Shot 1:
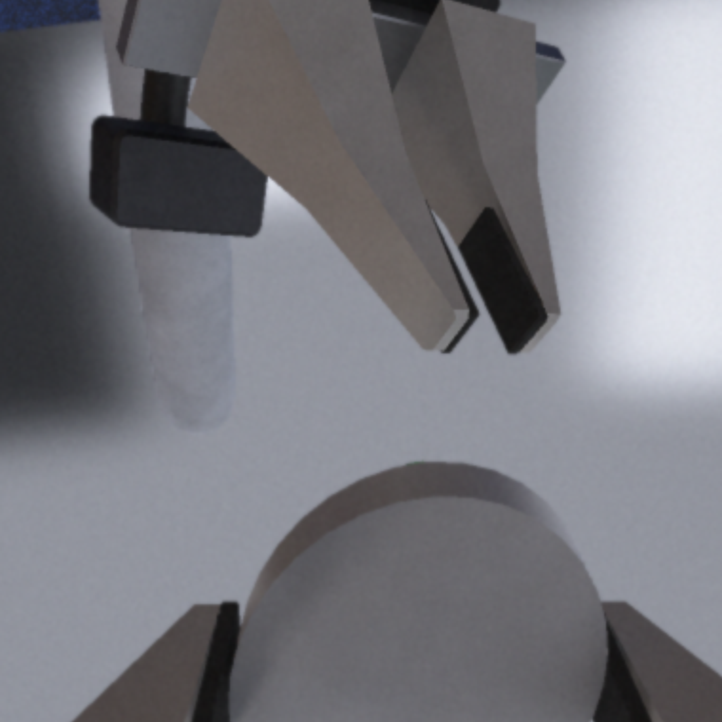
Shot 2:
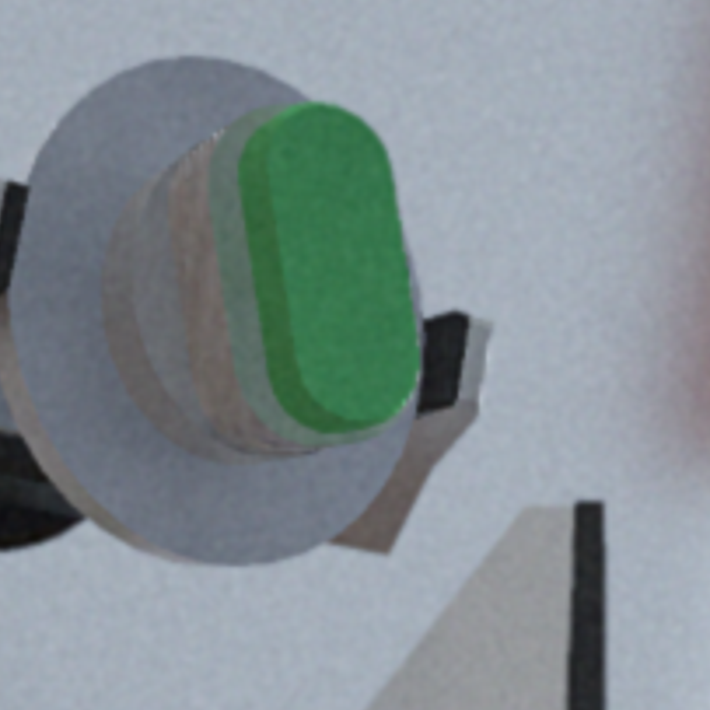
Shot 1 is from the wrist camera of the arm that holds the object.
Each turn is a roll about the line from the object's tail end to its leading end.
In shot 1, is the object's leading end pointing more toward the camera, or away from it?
Away

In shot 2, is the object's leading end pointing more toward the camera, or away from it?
Toward

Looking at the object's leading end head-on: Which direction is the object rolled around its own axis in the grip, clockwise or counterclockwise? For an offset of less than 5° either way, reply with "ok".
Counterclockwise

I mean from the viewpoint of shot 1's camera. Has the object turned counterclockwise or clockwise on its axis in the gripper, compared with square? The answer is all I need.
Clockwise
